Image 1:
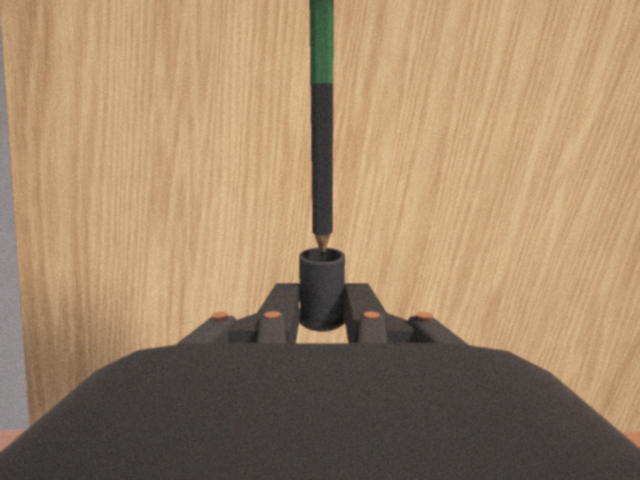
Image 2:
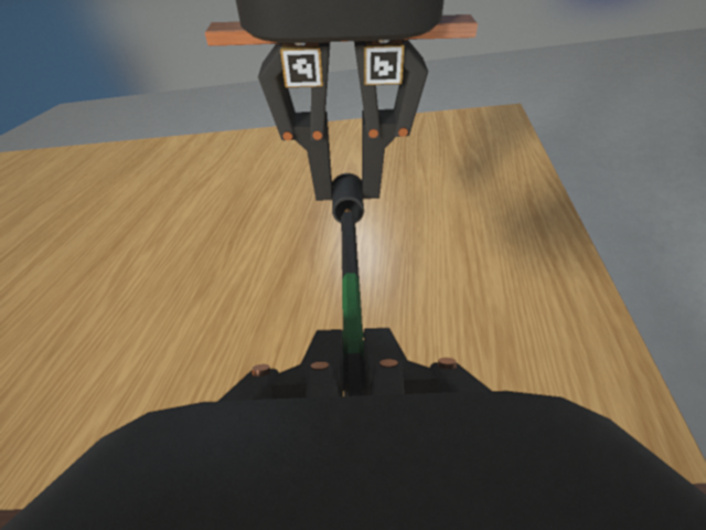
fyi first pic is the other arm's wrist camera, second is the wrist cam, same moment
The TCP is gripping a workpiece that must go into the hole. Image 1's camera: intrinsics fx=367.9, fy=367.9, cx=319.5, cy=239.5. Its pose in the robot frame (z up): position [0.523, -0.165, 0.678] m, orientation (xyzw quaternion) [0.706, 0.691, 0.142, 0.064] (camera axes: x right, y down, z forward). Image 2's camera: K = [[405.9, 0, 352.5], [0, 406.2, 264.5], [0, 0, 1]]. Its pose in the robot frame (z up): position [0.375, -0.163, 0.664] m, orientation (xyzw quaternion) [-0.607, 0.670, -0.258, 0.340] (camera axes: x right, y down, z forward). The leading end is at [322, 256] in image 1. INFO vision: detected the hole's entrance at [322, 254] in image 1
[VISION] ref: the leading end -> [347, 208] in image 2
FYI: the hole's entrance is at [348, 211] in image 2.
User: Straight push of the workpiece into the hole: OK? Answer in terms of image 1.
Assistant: Yes. It's lined up and straight, so push it straight in.
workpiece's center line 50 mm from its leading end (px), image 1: [322, 122]
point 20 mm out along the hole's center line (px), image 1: [322, 205]
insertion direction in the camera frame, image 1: [0.00, 0.95, 0.32]
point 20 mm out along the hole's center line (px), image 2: [348, 230]
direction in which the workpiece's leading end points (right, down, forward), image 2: [-0.03, -0.61, 0.79]
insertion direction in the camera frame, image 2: [-0.03, -0.61, 0.79]
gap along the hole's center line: 0 mm
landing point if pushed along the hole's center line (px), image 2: [347, 208]
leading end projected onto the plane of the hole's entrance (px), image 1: [322, 256]
